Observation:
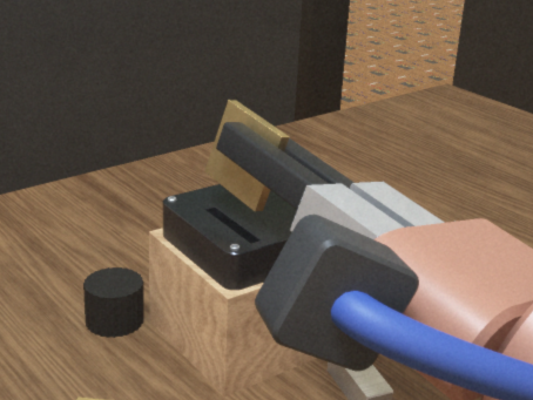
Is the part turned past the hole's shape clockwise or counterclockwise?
counterclockwise
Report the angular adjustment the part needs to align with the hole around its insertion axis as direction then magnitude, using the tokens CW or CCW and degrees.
CW 5.9
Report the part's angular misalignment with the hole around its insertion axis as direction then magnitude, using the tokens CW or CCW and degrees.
CCW 5.9
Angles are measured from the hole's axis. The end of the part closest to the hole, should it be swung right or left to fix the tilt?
It should be swung right.
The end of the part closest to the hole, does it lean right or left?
It leans left.
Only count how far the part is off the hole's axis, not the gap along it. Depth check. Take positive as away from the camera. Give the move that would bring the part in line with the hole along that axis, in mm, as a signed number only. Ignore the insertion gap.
-6.4
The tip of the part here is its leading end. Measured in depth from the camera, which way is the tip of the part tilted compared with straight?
Toward the camera
